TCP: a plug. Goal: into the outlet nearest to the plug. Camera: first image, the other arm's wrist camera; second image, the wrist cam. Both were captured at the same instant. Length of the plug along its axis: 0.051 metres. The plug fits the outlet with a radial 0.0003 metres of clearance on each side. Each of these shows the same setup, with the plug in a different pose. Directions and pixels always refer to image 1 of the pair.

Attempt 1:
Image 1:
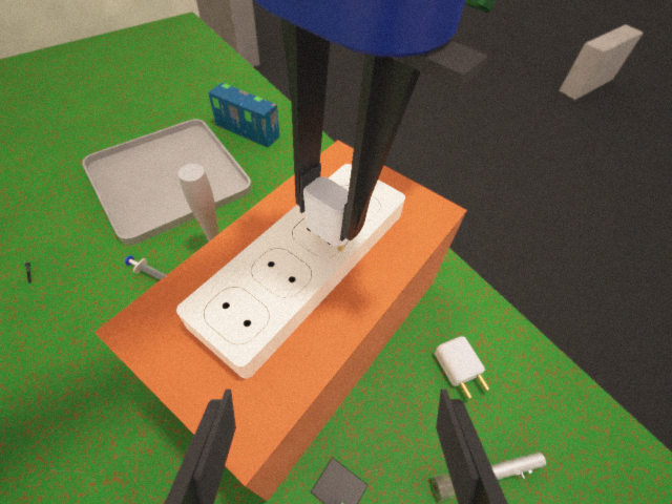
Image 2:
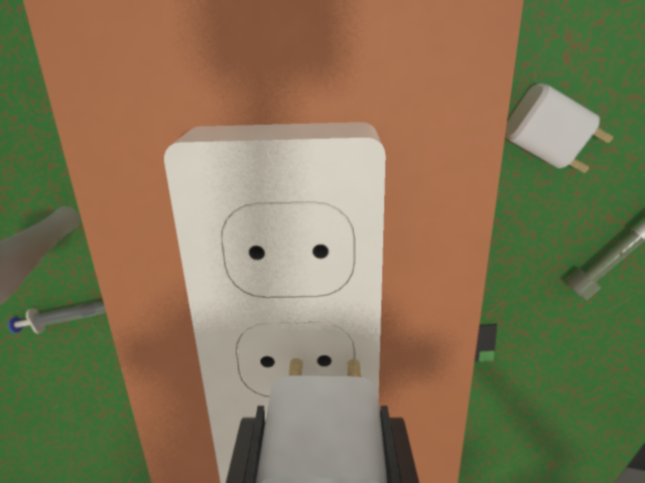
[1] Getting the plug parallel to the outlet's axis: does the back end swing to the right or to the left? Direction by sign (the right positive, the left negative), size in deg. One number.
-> 2
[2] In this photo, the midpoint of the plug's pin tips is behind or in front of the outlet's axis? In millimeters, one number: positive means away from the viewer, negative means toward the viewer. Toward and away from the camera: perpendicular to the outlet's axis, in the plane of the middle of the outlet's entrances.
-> -6.2
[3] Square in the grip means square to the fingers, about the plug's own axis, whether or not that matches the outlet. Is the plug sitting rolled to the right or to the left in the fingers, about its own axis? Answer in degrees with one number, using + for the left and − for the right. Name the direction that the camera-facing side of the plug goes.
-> 0
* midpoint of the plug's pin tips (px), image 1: (330, 242)
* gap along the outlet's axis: 0.4 mm

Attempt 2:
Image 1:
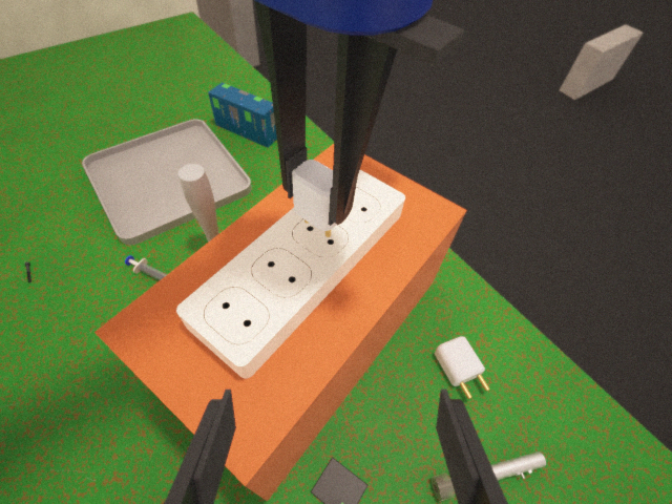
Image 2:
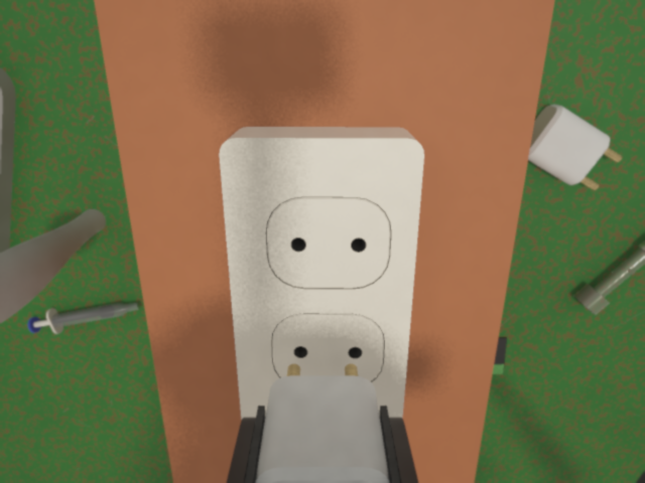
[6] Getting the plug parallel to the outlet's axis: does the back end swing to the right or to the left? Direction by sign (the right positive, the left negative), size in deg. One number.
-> -1
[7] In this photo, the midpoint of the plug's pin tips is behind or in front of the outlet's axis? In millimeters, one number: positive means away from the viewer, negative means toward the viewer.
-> 0.4
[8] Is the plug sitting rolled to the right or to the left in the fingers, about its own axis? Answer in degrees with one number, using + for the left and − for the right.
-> 0
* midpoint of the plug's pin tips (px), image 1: (317, 228)
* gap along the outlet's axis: 7.4 mm

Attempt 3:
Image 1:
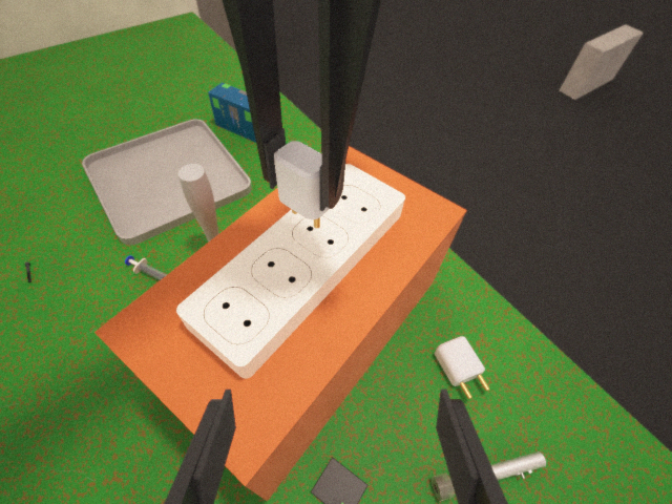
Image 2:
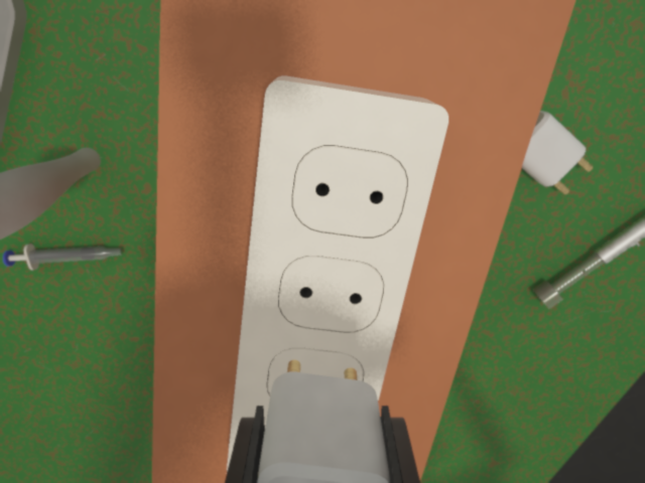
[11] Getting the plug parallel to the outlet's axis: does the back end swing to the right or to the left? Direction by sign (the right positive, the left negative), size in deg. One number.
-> 1
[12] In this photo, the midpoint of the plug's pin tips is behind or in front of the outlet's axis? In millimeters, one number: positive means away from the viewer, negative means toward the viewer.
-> -8.3
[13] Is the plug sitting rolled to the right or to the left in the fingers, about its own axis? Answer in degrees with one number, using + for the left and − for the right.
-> 10
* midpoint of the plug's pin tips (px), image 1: (306, 219)
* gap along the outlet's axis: 27.5 mm

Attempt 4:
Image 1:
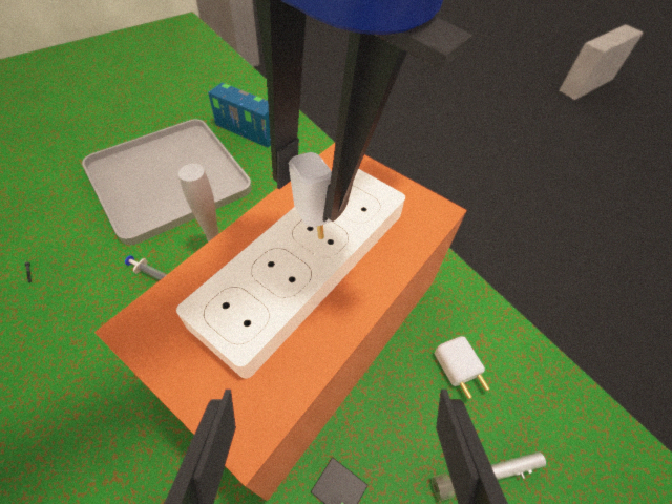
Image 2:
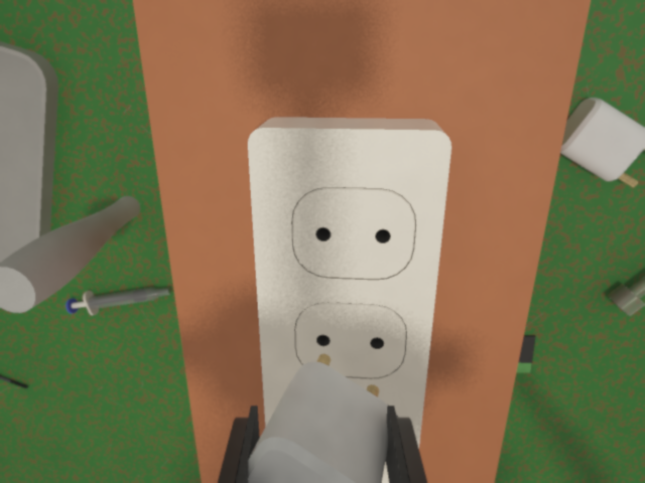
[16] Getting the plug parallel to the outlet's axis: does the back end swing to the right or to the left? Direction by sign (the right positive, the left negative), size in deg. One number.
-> 4
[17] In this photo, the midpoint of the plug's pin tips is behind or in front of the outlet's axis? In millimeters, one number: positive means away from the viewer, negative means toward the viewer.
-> -3.8
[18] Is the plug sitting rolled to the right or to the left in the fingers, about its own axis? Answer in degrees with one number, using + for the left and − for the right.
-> 29
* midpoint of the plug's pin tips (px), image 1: (316, 229)
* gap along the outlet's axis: 11.4 mm

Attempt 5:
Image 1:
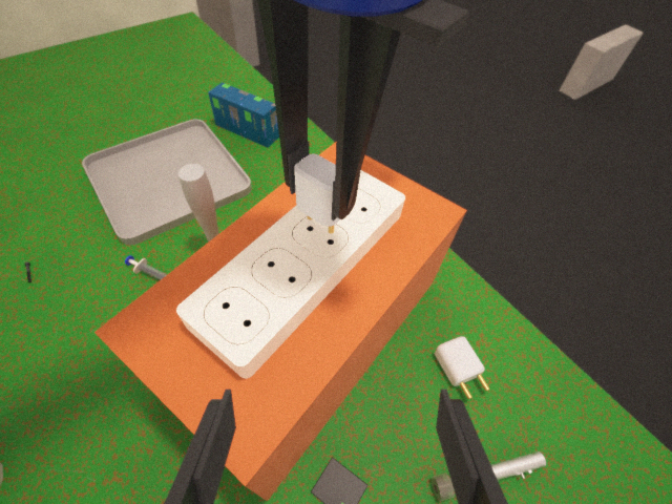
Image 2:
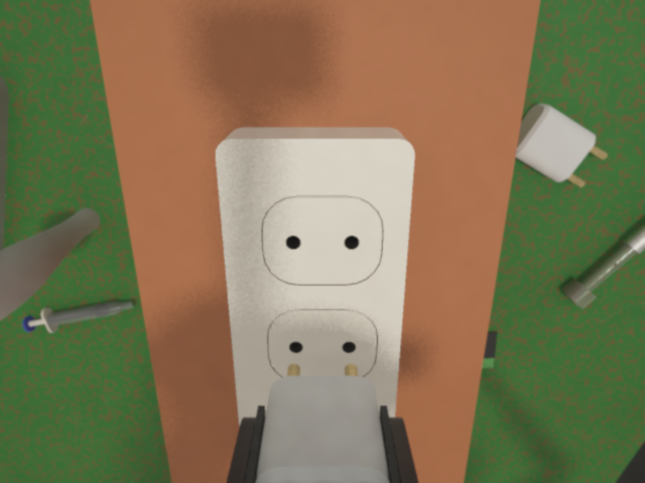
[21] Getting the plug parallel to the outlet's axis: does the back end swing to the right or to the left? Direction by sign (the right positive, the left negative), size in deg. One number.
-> 0
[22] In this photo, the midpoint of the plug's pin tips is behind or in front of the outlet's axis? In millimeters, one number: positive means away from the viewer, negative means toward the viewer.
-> 0.0
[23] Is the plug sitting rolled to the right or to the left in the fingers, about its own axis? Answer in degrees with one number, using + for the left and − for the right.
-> 0
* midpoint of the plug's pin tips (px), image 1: (320, 224)
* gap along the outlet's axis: 11.7 mm
